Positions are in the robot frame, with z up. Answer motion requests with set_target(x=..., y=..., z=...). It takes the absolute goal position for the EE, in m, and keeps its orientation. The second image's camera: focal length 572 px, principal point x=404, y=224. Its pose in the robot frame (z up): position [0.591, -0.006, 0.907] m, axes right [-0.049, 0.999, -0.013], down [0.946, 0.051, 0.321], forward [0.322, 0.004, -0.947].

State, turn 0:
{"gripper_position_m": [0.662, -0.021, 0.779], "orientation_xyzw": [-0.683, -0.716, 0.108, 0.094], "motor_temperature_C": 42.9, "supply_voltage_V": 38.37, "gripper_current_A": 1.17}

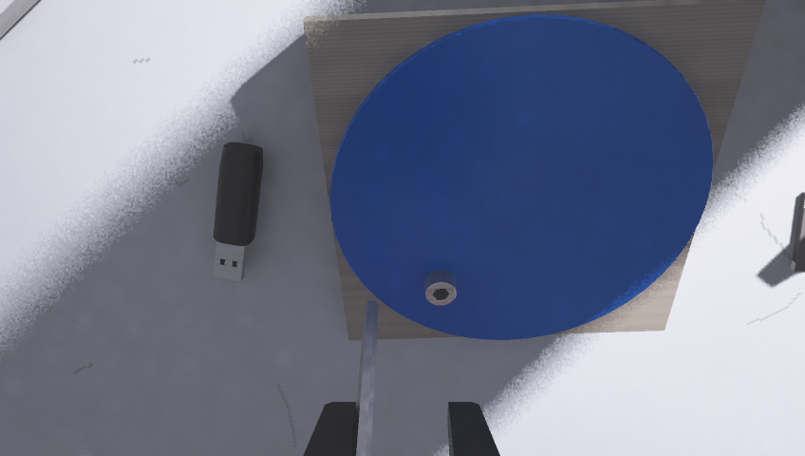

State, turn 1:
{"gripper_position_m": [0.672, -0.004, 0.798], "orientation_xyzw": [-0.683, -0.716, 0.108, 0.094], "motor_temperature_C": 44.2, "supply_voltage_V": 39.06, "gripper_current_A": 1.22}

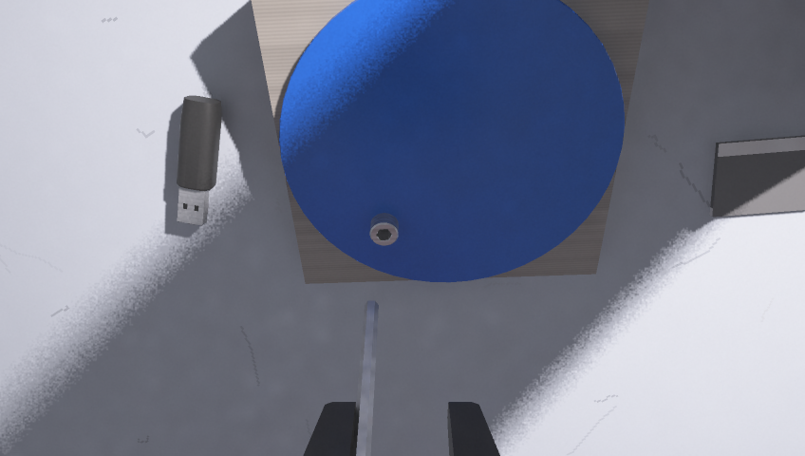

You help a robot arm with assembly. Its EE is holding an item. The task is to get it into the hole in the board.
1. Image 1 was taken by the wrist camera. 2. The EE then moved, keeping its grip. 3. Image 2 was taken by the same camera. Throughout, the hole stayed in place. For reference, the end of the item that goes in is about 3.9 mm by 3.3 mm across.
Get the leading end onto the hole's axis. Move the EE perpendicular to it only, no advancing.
set_target(x=0.668, y=-0.001, z=0.799)
